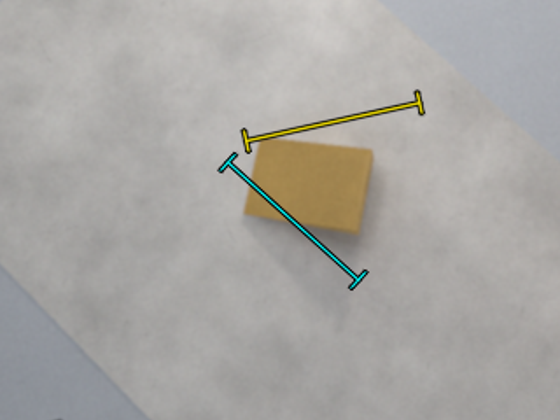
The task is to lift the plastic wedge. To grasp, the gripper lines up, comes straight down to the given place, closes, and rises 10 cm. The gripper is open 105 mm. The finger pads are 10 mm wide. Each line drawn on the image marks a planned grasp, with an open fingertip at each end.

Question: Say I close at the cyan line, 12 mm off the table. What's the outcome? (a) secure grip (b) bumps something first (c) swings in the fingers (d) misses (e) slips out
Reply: e
